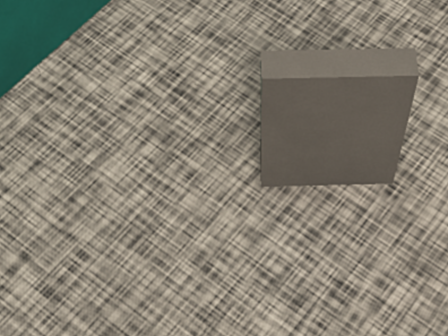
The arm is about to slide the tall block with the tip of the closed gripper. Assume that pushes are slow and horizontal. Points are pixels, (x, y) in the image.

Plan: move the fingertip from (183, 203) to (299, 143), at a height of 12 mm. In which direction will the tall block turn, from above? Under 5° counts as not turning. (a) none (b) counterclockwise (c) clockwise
c
